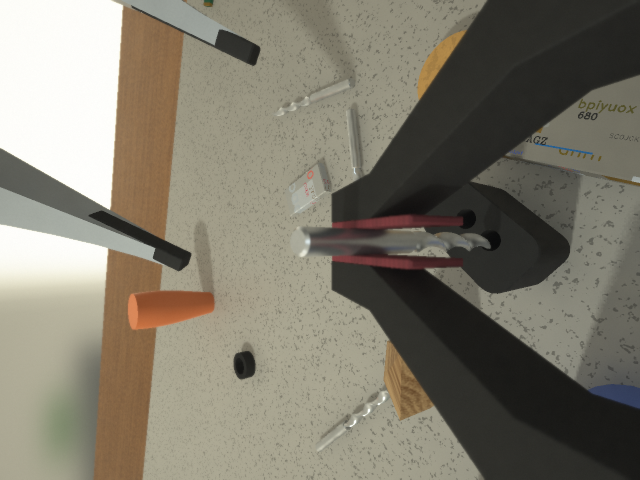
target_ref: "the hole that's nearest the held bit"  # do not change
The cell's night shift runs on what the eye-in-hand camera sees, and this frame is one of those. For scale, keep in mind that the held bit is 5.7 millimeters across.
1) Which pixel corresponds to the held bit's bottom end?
(484, 242)
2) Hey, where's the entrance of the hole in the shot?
(489, 240)
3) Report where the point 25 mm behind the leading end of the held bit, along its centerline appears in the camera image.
(445, 242)
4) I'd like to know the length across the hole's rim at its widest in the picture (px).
22
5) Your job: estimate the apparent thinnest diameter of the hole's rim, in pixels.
21
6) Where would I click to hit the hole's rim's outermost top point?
(489, 229)
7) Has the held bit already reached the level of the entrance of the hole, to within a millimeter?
No
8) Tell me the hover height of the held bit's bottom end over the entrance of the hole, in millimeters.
4.3
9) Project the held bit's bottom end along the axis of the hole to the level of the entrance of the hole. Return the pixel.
(489, 242)
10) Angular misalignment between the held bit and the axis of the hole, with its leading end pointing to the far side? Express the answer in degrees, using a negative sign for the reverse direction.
0
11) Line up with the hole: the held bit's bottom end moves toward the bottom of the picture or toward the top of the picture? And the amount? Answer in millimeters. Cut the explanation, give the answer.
0.6 mm up
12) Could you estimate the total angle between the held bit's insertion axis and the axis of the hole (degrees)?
0
